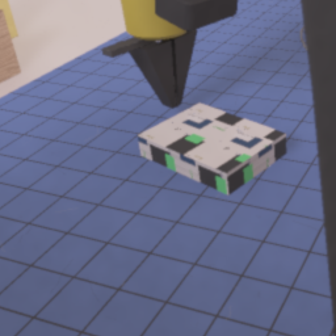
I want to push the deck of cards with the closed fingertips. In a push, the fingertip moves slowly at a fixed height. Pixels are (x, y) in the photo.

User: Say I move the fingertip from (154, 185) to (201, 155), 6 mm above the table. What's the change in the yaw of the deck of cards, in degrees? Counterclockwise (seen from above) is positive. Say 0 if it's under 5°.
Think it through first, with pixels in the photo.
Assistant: In the photo, it goes mostly right.
The center of mass is at (212, 144). Projected to the push's height, it's at (213, 148).
The push's line passes through the center of mass.
Pushing right, through the center of mass, slides it with almost no turn.
Answer: 0
